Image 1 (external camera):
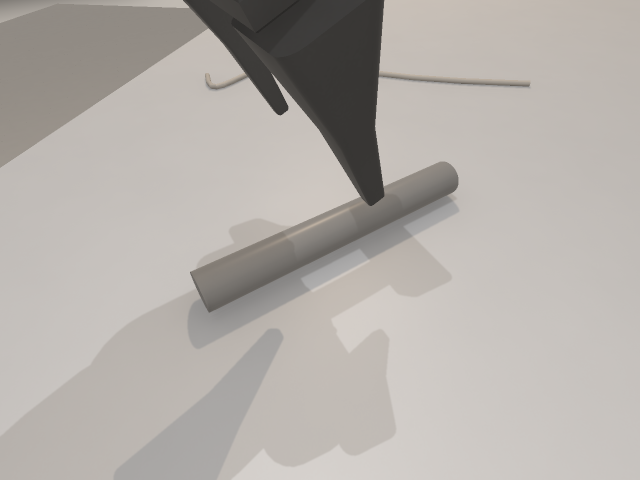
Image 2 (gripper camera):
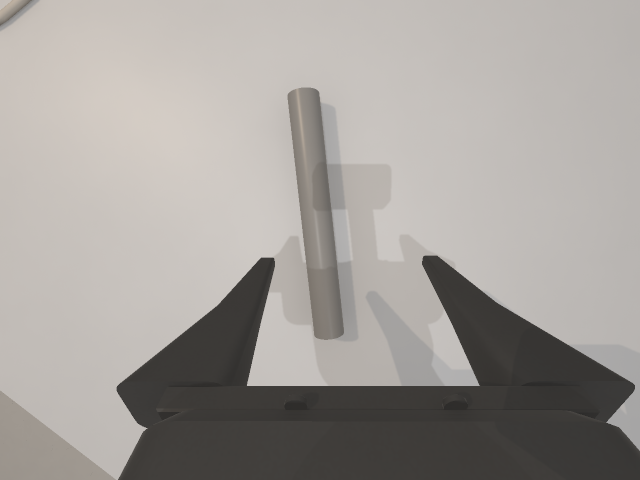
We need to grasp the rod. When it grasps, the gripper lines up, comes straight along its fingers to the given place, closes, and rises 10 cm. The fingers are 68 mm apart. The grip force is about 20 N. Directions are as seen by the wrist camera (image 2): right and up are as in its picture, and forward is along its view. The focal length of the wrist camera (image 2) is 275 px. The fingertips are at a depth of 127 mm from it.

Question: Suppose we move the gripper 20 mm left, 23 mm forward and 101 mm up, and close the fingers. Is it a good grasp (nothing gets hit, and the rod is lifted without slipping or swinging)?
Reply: No

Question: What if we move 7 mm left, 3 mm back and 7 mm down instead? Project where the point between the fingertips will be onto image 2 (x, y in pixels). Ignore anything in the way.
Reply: (334, 277)

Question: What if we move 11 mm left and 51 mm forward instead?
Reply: (323, 254)

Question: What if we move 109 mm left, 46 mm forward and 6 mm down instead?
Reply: (168, 265)
